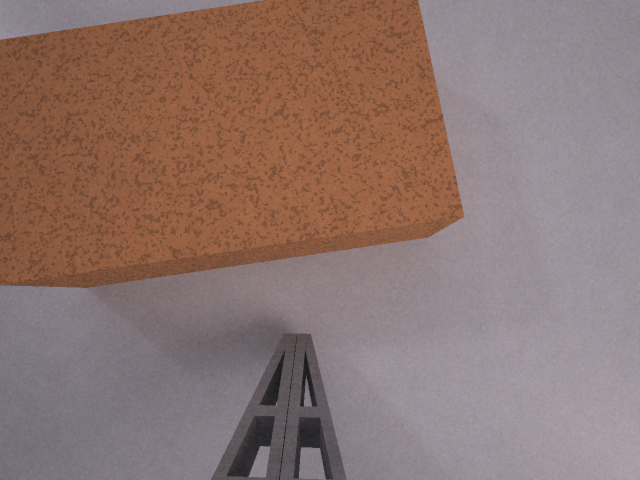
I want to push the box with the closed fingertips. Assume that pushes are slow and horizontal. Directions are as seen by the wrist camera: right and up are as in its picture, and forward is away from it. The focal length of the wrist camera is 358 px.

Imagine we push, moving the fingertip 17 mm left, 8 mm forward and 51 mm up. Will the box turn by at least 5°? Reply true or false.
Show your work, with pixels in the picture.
The push goes from [297, 345] to [251, 194].
In the picture, it goes mostly up.
The center of mass is at [233, 148]. Projected to the push's height, it's at [242, 161].
The push's line passes through the center of mass.
Pushing up, through the center of mass, slides it with almost no turn.
Answer: false

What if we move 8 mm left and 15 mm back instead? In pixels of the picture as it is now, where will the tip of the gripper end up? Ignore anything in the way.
[268, 362]

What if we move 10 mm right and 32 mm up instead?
[329, 248]

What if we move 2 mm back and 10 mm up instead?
[297, 316]
